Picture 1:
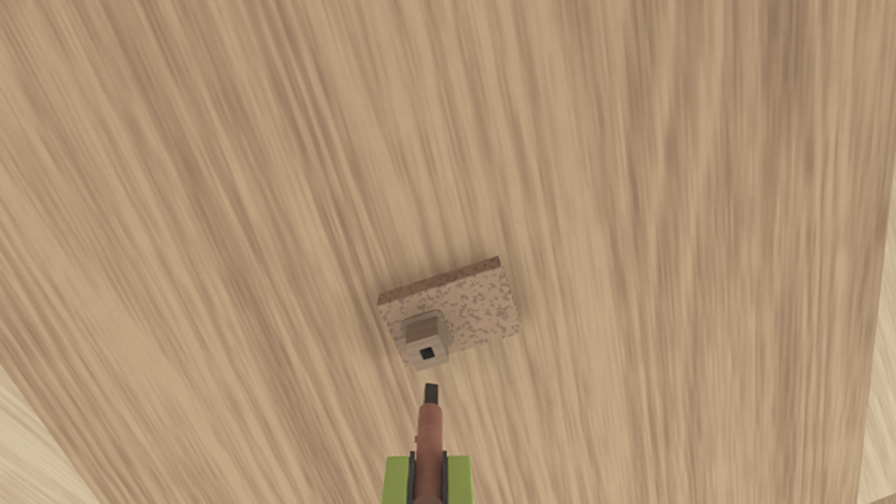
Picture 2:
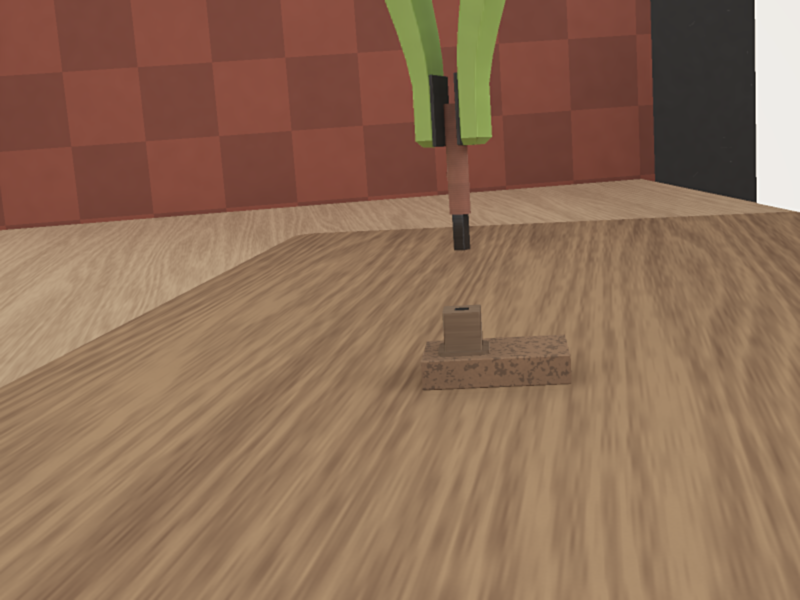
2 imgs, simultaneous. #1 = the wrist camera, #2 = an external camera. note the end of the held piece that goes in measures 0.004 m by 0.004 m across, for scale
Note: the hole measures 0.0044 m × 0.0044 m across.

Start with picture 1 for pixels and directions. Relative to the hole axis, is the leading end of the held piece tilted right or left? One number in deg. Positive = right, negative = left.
1

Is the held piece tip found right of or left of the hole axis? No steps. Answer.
Right

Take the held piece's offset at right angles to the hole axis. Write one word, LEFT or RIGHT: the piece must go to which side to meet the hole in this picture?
LEFT

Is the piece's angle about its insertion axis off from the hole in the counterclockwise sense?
No.

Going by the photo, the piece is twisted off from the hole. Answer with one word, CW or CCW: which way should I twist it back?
CCW

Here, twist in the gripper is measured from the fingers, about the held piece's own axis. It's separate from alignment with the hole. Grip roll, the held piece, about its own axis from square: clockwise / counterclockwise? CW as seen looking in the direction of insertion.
Clockwise

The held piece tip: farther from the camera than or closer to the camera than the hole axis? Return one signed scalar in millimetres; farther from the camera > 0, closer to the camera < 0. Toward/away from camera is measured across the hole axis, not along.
-0.1

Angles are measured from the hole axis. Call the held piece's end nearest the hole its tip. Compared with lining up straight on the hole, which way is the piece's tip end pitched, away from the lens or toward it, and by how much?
Away from the lens, 3°

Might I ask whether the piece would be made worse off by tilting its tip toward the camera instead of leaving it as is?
No
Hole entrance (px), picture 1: (427, 353)
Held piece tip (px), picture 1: (431, 388)
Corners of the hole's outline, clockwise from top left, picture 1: (418, 350), (431, 346), (435, 356), (423, 360)
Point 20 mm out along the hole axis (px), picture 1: (426, 392)
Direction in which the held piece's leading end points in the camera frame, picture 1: [-0.01, -0.36, 0.93]
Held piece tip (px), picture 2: (462, 249)
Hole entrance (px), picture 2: (461, 308)
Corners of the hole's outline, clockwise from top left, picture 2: (454, 307), (469, 307), (468, 310), (454, 310)
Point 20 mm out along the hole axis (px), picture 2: (458, 244)
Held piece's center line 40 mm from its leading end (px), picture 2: (454, 117)
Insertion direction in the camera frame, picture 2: [0.07, 0.98, 0.18]
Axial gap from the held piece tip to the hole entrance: 18.5 mm
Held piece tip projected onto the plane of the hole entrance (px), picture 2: (465, 308)
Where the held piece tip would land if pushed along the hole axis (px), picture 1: (430, 353)

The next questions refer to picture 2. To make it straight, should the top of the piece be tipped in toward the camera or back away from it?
It should be tipped 4 degrees in toward the camera.

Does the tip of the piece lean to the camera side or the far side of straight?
It leans to the camera side, by 4°.
